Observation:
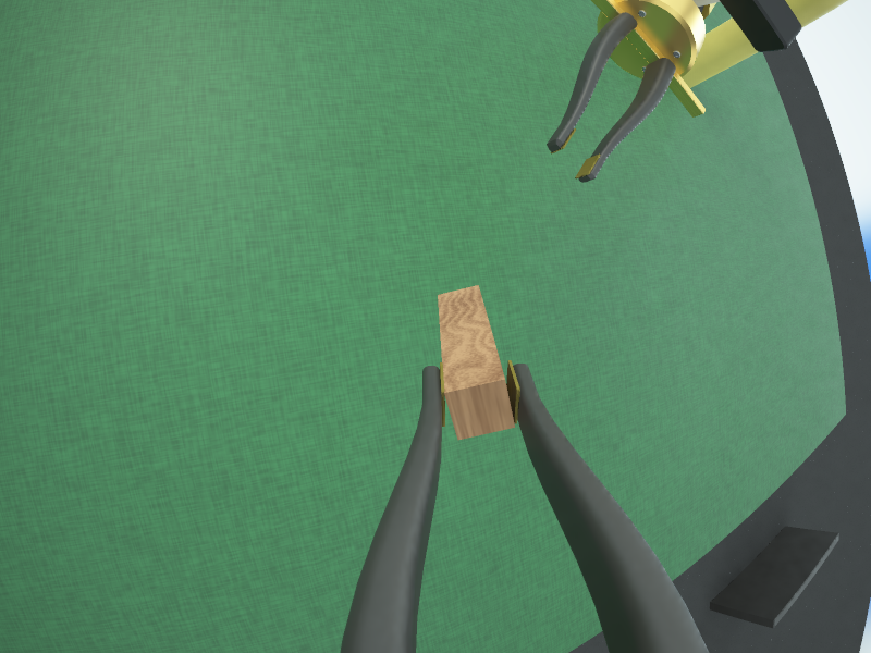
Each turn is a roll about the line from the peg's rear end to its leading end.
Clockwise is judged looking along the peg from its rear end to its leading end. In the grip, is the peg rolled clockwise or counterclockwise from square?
Counterclockwise
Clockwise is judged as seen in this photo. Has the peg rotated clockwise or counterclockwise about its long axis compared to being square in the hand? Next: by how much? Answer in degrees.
Counterclockwise, 13.4°
